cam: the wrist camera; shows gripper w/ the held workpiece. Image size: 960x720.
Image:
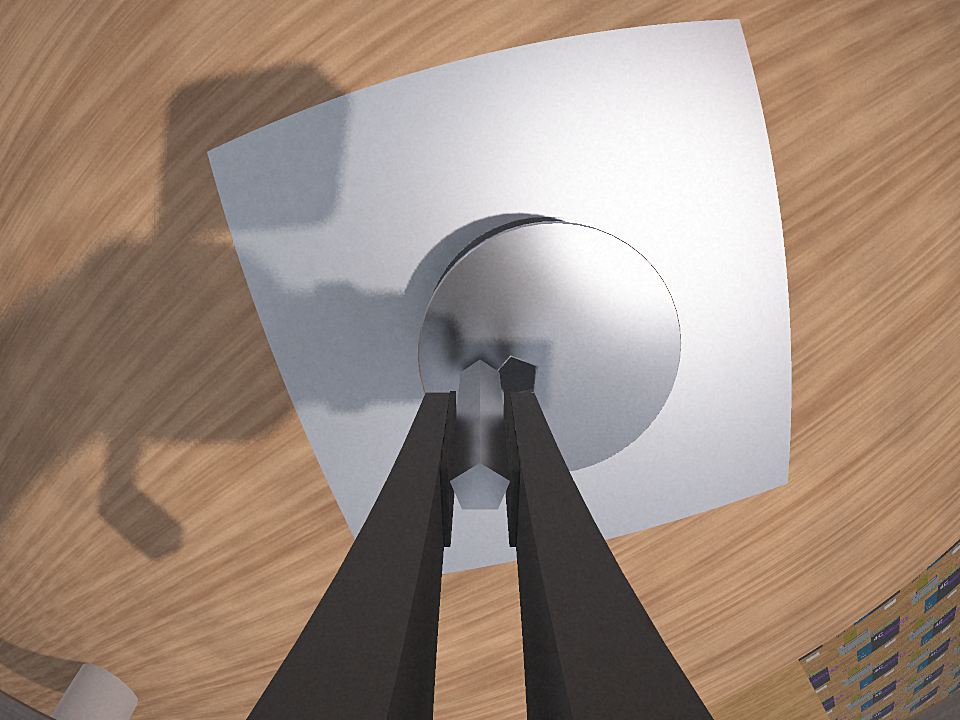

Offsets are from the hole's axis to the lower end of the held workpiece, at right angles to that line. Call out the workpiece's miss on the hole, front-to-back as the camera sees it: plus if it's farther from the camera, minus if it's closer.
-2 mm
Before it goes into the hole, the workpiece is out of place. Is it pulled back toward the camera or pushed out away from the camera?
Pulled back
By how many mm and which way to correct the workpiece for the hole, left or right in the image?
10 mm right
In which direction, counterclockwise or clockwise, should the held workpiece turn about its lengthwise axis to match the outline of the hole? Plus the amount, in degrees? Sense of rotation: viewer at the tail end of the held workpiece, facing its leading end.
Counterclockwise, 14.8°
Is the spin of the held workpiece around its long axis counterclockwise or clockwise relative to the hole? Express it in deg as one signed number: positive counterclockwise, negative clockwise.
-14.8
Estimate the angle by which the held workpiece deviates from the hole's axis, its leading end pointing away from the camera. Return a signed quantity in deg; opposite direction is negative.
-0.1
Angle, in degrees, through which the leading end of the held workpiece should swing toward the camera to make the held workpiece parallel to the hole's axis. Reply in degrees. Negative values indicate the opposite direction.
-0.1
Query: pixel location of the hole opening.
(516, 378)
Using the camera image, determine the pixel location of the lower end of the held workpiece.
(480, 378)
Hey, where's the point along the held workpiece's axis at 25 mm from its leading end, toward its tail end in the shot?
(480, 419)
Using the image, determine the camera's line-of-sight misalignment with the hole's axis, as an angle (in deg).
22.4°
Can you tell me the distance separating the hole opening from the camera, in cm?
14.1 cm
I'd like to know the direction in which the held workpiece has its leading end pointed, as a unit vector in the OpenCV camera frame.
[0.00, -0.34, 0.94]
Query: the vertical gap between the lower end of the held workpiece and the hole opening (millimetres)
3 mm
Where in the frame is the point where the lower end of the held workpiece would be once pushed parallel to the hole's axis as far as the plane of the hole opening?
(480, 375)
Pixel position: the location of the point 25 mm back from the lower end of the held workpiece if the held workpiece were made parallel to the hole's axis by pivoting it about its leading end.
(479, 419)
